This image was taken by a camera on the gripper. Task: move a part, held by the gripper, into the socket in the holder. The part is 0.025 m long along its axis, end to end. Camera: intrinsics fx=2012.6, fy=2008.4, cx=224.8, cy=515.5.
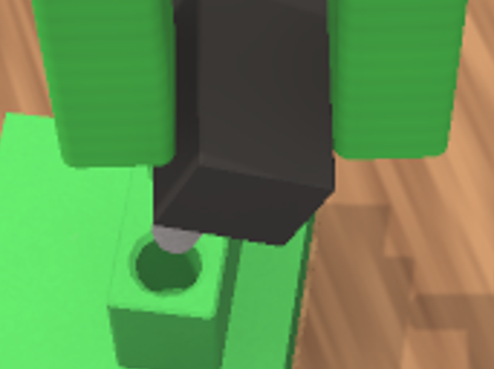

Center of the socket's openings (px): (177, 212)
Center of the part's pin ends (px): (173, 178)
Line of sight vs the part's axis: 34.4 deg
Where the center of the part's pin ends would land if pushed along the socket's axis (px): (178, 225)
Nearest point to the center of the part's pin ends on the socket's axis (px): (172, 165)
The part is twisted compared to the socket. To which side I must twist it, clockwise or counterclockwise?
Clockwise
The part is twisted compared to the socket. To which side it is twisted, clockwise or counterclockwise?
Counterclockwise
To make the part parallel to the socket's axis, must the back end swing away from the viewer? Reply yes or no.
Yes
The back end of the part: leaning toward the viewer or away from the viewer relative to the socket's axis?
Toward
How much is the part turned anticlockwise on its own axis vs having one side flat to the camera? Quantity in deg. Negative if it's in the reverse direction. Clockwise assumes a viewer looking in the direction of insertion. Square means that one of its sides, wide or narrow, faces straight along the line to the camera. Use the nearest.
31.8
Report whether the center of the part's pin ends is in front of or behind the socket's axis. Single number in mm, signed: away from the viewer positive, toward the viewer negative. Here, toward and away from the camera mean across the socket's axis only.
-2
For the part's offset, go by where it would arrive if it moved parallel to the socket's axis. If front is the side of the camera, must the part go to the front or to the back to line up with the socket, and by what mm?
To the back, 2 mm.
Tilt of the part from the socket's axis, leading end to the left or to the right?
Left
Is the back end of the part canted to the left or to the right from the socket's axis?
Right
